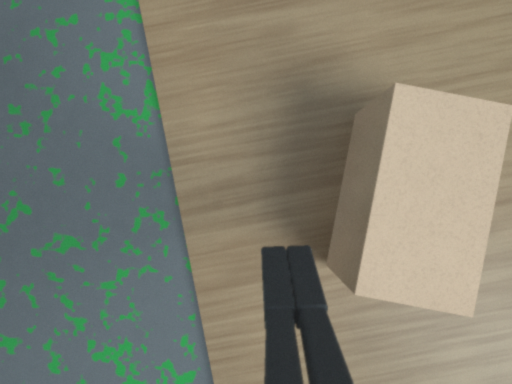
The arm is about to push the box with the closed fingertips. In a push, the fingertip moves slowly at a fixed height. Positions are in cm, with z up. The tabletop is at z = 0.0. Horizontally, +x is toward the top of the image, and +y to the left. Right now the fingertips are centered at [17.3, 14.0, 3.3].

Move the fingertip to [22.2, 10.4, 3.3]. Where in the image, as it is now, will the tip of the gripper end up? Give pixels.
[386, 116]

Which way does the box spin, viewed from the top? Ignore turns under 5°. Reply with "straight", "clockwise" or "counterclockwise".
clockwise

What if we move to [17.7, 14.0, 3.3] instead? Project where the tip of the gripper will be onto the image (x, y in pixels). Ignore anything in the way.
[285, 243]

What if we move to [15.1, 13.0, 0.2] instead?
[299, 288]
